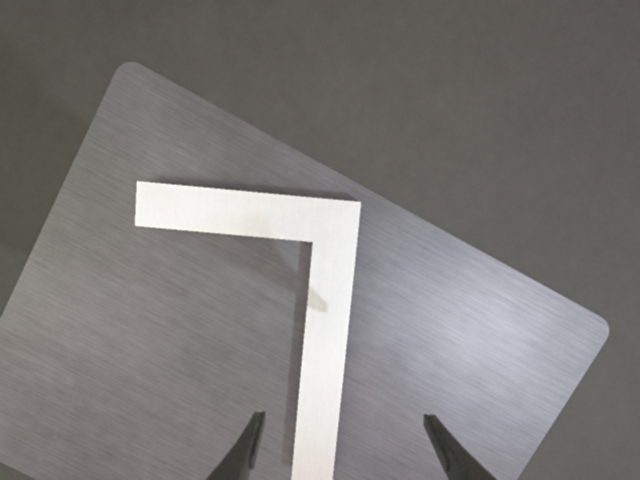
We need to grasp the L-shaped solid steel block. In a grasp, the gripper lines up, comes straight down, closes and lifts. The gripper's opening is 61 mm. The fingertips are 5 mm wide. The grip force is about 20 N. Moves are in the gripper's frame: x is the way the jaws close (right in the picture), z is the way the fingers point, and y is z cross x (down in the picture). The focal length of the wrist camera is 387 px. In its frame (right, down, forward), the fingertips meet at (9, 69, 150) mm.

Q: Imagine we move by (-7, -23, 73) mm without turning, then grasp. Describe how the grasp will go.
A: It's held firmly, and lifts cleanly.
